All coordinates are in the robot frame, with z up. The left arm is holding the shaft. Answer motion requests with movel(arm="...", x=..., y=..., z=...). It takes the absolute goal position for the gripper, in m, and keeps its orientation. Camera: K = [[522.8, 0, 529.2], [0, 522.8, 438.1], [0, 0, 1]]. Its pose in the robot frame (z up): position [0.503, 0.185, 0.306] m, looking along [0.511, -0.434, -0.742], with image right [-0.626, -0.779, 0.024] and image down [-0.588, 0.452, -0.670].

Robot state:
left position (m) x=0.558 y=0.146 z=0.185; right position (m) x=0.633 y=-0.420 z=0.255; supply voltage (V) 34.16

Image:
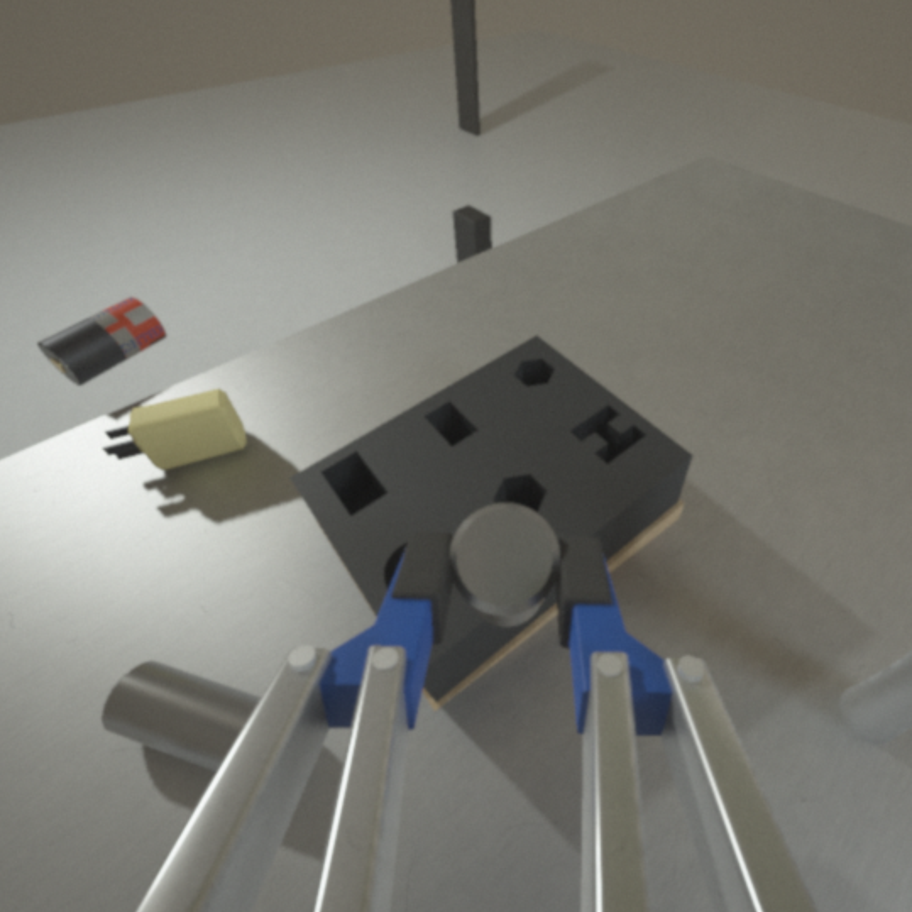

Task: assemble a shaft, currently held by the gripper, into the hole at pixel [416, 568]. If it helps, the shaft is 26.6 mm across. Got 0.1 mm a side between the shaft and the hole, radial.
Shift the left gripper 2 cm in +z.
movel(arm="left", x=0.558, y=0.146, z=0.205)
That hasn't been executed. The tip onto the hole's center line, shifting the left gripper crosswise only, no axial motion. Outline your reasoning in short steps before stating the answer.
Now at x=0.558 y=0.146 z=0.185
Move by x=0.039 y=0.020 z=-0.002
x: 0.558 + 0.039 = 0.597
y: 0.146 + 0.020 = 0.166
z: 0.185 - 0.002 = 0.183
Answer: movel(arm="left", x=0.597, y=0.166, z=0.183)
